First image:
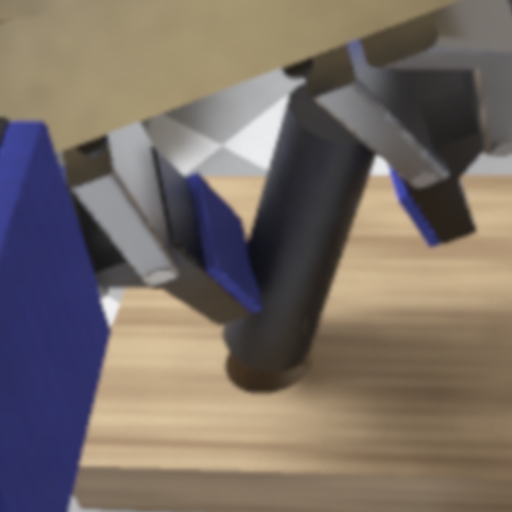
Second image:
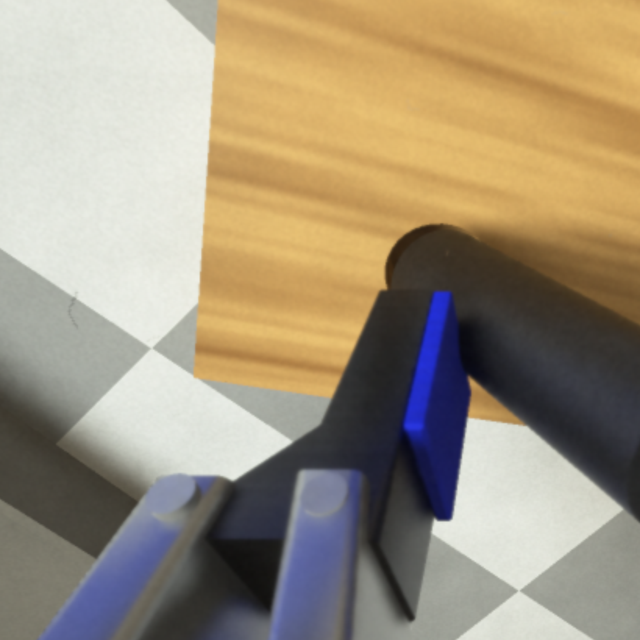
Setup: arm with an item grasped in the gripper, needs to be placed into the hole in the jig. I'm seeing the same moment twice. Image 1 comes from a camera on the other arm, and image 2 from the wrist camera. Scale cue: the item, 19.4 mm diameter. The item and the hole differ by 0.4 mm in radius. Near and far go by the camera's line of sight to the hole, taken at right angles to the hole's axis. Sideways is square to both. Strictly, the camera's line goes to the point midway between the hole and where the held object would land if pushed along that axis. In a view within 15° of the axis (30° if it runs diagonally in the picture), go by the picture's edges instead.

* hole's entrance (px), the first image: [270, 358]
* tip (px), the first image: [266, 338]
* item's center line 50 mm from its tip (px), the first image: [321, 164]
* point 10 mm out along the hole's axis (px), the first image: [260, 328]
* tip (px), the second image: [443, 282]
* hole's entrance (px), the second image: [440, 276]
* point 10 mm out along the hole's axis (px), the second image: [441, 297]
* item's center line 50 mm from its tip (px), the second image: [620, 402]
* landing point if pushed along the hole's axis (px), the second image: [443, 271]
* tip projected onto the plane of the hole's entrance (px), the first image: [272, 355]
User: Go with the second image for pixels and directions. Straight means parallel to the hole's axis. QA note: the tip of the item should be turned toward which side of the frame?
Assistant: Right
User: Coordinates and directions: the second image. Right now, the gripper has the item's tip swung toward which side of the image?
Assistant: Left
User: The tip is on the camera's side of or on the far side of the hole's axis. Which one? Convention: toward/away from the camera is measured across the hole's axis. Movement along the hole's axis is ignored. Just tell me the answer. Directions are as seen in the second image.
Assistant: camera's side
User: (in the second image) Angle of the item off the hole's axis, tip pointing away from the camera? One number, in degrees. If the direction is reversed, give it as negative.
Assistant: +2.8
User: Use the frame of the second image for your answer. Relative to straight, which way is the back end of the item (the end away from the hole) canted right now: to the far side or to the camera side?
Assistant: Camera side
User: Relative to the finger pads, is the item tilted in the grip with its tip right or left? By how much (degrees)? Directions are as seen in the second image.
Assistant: left, 36.2°
